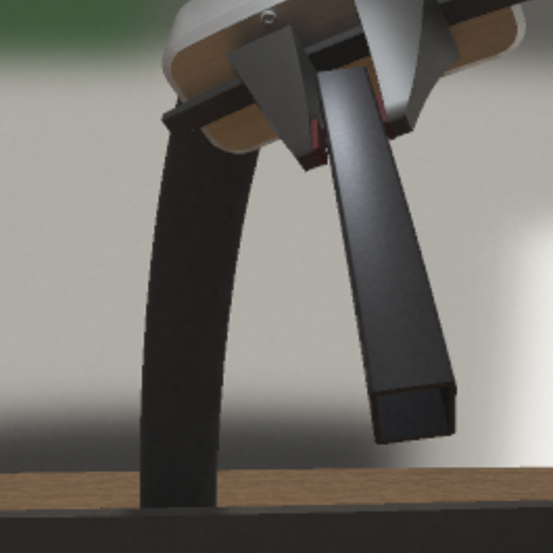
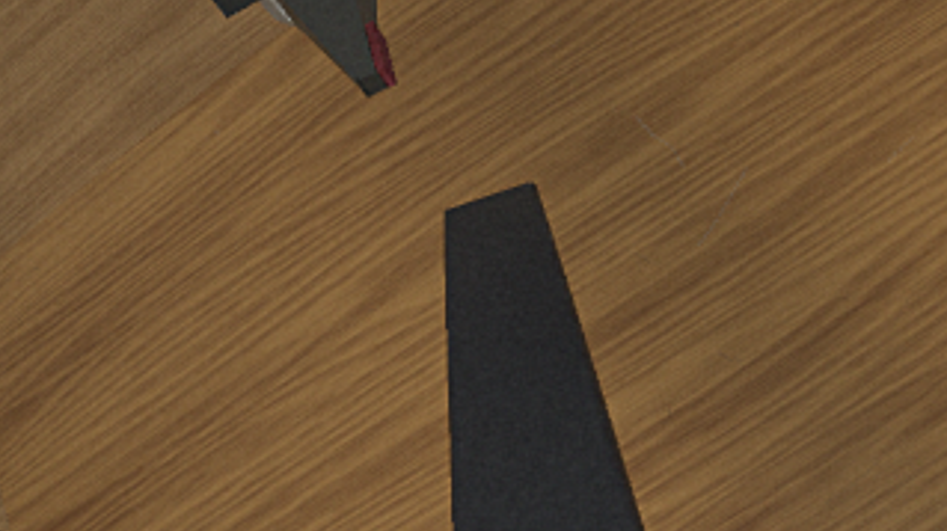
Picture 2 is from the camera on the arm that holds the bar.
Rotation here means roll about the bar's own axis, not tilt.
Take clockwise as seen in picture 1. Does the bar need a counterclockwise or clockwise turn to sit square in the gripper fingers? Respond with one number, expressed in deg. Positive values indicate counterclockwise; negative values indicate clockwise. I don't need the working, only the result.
18
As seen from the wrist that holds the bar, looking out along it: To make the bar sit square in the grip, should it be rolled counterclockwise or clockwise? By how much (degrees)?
18 degrees clockwise
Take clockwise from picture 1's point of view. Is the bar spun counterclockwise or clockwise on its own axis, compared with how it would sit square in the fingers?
Clockwise
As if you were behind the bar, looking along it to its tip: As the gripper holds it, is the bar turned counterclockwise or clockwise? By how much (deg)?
18 degrees counterclockwise
